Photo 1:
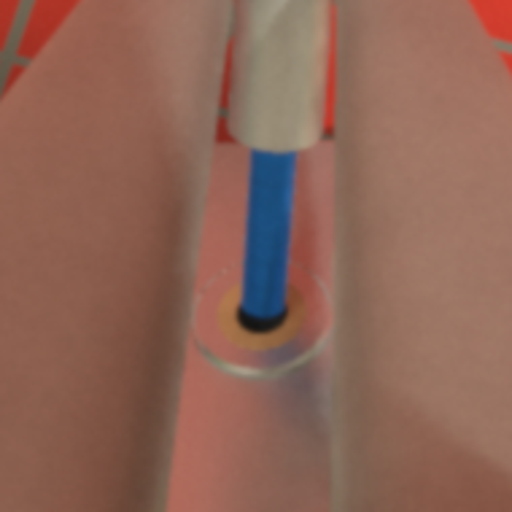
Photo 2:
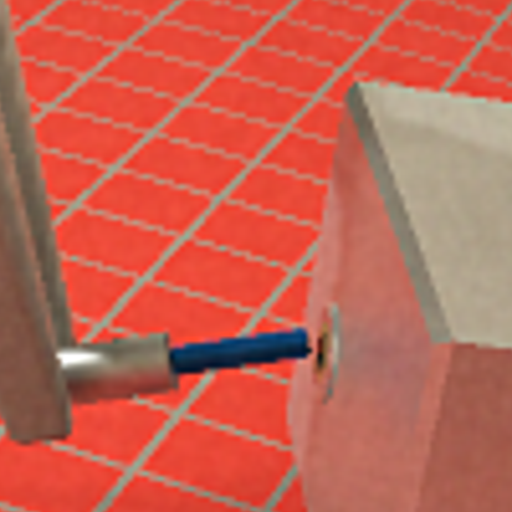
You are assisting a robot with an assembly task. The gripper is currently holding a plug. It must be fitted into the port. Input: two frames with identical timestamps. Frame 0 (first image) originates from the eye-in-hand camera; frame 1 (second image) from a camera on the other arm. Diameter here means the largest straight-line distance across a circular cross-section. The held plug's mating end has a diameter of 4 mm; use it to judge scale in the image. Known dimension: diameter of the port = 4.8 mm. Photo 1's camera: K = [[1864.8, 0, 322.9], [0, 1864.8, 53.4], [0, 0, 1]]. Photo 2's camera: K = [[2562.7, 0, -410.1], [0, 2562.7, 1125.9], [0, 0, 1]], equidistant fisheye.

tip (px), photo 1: [262, 309]
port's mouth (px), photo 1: [261, 312]
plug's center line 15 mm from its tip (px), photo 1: [273, 160]
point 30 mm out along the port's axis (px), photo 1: [226, 82]
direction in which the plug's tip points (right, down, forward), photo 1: [-0.07, 0.90, 0.43]
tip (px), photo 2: [309, 342]
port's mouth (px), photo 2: [322, 352]
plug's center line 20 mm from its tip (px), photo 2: [156, 363]
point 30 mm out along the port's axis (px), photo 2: [90, 325]
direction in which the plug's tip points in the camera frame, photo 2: [0.91, -0.07, -0.40]
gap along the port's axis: 1.9 mm
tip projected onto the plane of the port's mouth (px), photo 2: [323, 344]
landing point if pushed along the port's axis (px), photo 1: [264, 322]
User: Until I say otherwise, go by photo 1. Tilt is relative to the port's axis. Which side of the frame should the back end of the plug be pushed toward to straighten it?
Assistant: Left
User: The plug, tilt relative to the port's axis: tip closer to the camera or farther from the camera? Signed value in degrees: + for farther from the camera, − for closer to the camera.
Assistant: -19.0
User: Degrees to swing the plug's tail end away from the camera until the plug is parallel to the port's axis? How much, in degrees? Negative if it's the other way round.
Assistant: -19.0
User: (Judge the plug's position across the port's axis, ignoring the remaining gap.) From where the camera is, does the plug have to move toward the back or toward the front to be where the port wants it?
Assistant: back
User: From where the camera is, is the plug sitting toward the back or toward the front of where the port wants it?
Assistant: front
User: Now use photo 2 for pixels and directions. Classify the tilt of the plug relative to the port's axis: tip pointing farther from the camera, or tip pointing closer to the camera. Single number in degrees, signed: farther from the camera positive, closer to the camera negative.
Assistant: -16.3
